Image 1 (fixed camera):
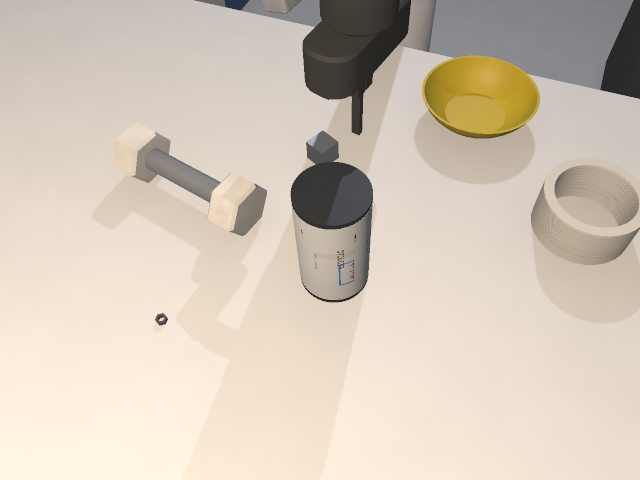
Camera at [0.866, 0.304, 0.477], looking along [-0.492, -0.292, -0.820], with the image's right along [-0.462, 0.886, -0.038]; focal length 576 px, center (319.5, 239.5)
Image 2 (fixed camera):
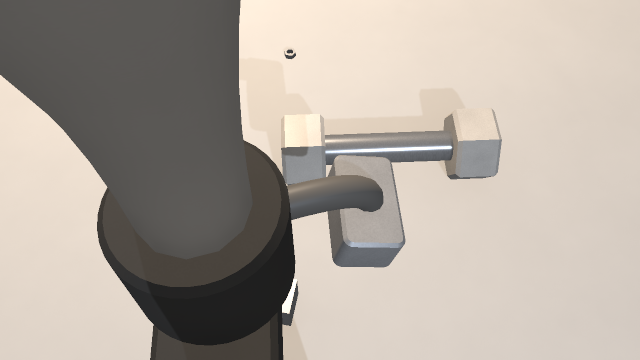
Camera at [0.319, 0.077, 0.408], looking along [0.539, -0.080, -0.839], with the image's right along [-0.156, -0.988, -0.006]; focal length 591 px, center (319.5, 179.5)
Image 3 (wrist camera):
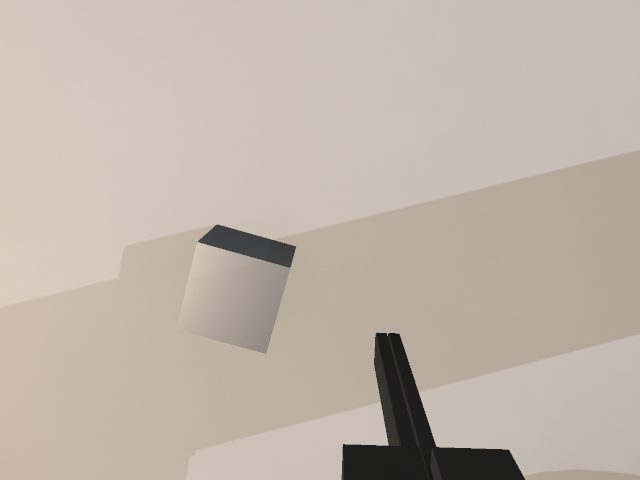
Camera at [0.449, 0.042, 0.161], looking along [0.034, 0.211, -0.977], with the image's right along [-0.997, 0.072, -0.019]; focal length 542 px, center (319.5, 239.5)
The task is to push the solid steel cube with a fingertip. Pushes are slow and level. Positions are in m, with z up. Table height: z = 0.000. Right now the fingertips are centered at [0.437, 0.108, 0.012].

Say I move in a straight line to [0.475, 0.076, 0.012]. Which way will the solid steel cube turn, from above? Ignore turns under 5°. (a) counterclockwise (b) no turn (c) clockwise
a

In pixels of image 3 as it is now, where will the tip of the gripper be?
[250, 250]
